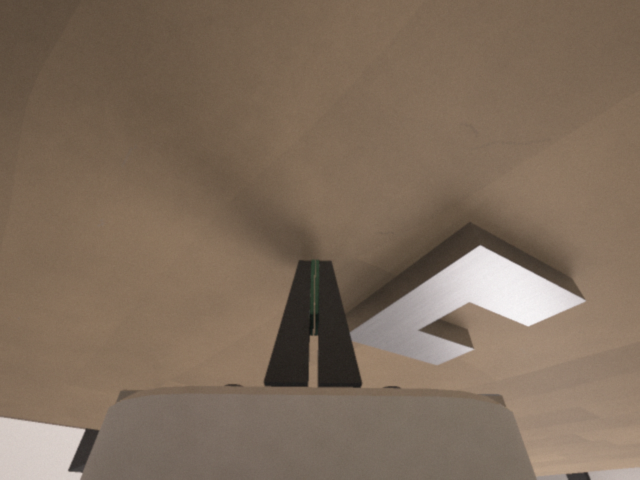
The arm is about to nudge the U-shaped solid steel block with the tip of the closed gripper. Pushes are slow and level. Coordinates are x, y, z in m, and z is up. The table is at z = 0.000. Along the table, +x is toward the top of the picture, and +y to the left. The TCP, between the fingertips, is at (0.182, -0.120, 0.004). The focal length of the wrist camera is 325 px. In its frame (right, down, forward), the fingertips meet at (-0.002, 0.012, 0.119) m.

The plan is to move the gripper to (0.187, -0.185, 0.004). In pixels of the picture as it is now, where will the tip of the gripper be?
(497, 263)

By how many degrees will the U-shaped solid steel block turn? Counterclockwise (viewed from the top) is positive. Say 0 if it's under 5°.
-31

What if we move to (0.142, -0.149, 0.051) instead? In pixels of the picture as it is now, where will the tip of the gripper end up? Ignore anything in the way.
(394, 444)
